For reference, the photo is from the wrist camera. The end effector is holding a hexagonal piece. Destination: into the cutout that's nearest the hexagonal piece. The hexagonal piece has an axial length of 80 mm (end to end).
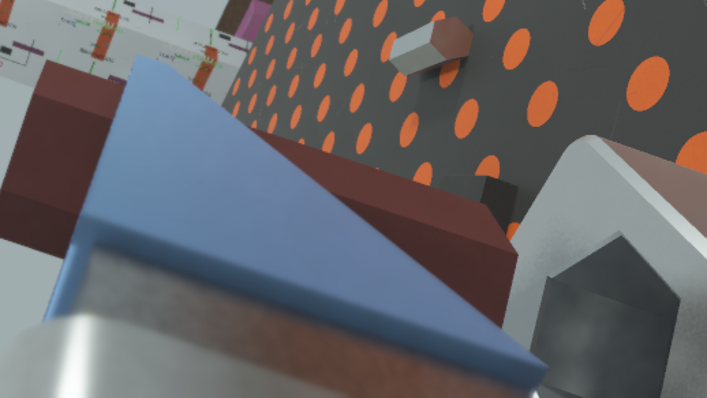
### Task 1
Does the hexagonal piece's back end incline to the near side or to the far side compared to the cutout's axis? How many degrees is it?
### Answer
Far side, 1.5°
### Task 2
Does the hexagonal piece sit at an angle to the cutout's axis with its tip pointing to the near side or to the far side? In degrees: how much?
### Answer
Near side, 1.5°
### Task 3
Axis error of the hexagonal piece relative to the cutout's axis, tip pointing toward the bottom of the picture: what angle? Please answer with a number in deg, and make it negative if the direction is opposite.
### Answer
-0.9
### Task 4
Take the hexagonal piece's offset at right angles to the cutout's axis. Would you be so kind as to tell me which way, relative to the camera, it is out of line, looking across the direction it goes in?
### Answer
Away from the camera
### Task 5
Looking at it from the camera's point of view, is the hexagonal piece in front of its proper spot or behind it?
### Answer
behind
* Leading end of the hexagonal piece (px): (464, 294)
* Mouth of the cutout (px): (594, 342)
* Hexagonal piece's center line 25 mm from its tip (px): (323, 247)
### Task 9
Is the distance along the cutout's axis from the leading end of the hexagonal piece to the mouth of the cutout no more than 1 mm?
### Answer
No
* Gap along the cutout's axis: 19.8 mm
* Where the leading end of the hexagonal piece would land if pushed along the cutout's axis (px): (575, 333)
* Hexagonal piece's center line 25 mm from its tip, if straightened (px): (325, 245)
